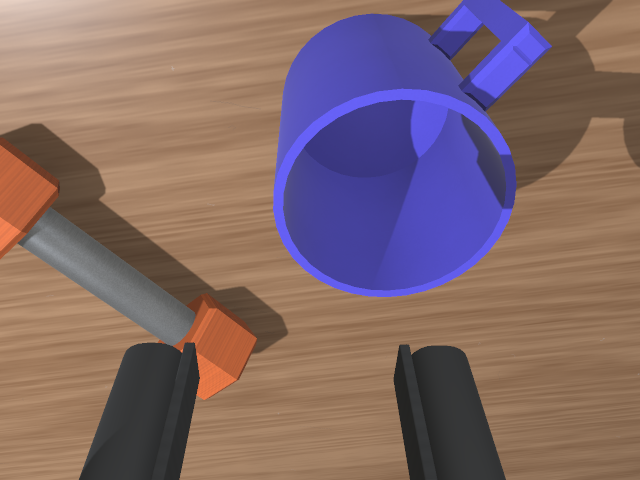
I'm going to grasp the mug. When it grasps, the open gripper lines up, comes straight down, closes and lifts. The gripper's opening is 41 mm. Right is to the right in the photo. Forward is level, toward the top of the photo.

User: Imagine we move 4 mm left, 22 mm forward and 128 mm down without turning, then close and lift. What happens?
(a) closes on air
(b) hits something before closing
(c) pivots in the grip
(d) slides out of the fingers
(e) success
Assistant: b

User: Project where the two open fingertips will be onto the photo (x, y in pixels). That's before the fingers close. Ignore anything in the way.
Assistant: [234, 58] and [343, 61]

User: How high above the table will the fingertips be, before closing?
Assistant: 51 mm

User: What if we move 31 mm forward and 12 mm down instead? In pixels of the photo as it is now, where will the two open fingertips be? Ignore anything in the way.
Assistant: [184, 202] and [398, 206]

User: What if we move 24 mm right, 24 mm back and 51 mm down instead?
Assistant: [312, 287] and [443, 288]

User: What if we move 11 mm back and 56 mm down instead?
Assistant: [233, 242] and [367, 244]

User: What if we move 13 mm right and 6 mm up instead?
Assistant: [257, 383] and [464, 384]

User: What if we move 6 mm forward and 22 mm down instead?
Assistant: [209, 270] and [385, 273]

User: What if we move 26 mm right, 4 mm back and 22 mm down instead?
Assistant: [323, 301] and [489, 303]

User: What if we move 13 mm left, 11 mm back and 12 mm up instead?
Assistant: [126, 445] and [333, 446]

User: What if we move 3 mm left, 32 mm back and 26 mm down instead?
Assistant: [217, 366] and [363, 368]
